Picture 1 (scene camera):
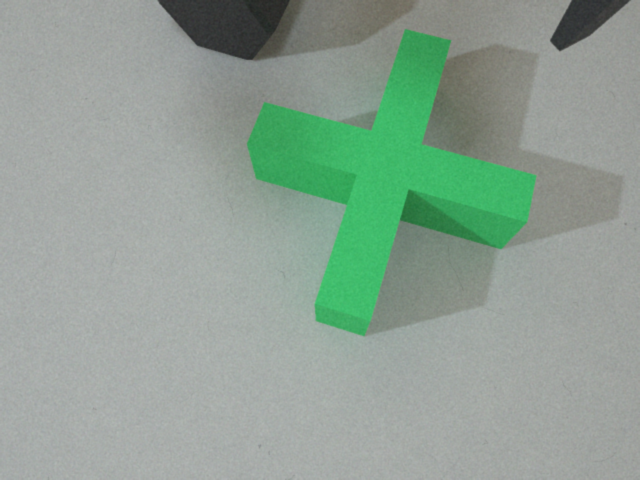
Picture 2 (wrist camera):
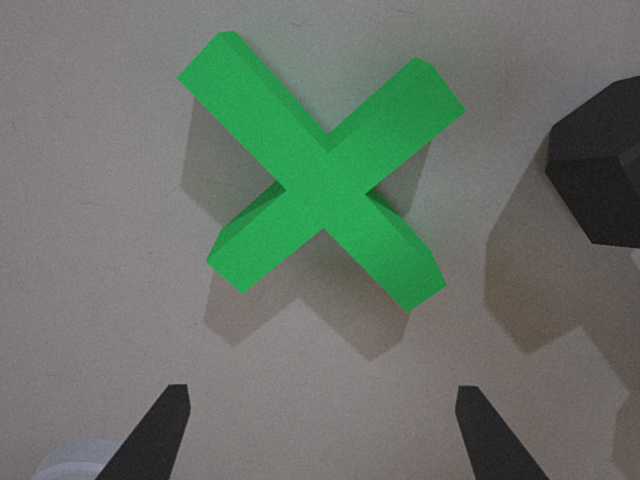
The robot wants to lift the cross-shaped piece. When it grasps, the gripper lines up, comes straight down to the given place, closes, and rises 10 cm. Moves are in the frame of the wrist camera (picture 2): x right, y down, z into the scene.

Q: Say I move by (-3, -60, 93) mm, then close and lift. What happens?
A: It's held firmly, and lifts cleanly.

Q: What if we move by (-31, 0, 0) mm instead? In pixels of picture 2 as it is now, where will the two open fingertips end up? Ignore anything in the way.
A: (53, 395) and (320, 397)

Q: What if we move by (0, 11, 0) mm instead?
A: (189, 443) and (456, 445)

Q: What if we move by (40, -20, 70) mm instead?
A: (346, 282) and (507, 282)

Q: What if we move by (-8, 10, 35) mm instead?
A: (197, 389) and (397, 390)
